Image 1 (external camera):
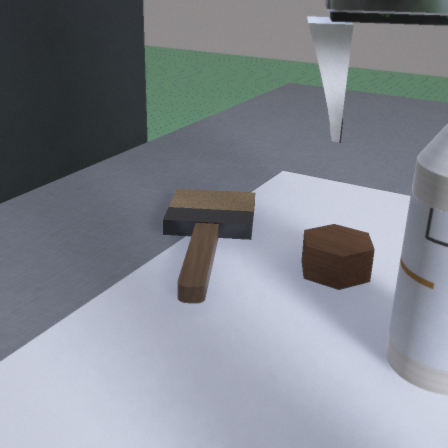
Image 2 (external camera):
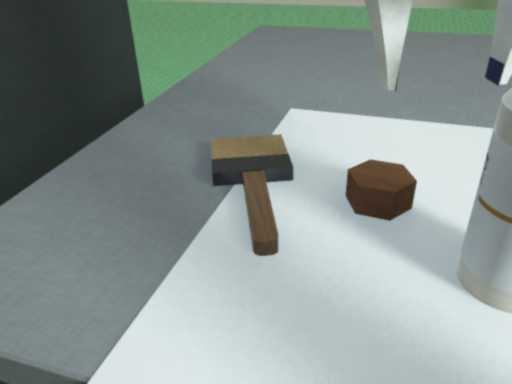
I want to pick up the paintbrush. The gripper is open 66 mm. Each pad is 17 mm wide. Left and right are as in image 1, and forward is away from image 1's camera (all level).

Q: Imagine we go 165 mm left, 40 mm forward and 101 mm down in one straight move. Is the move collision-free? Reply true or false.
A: false
